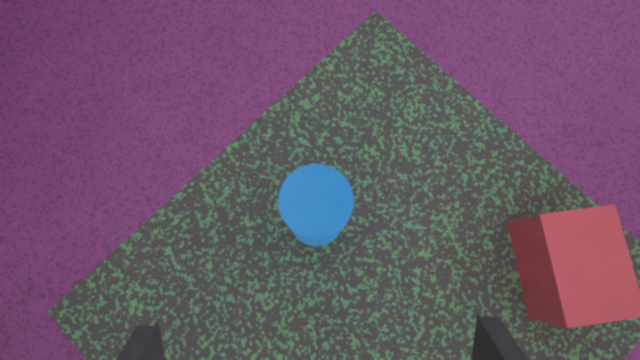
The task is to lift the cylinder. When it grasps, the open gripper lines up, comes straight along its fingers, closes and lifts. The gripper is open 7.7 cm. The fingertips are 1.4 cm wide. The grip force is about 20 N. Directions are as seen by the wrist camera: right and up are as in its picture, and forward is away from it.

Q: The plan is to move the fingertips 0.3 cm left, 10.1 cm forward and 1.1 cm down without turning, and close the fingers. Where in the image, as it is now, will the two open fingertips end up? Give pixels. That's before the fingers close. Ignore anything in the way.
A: [235, 285] and [391, 281]

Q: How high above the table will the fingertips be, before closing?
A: 3.7 cm

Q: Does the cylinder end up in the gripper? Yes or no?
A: No
